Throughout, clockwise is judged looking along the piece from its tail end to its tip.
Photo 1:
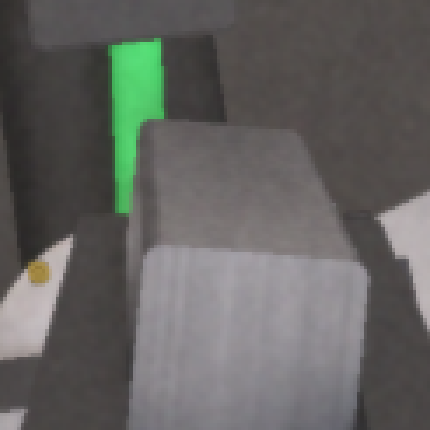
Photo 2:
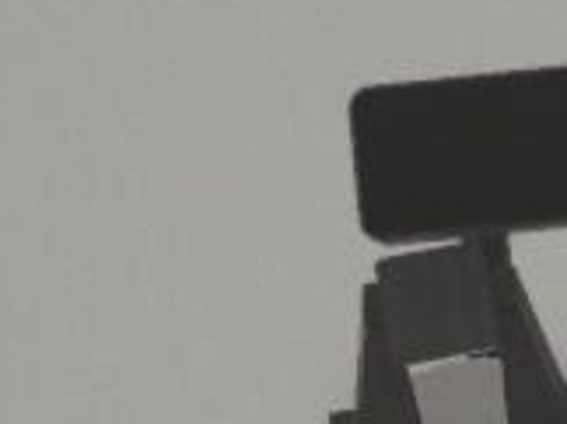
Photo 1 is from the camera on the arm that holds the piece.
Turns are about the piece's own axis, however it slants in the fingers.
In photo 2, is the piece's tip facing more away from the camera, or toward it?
toward
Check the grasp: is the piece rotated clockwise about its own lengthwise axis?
yes
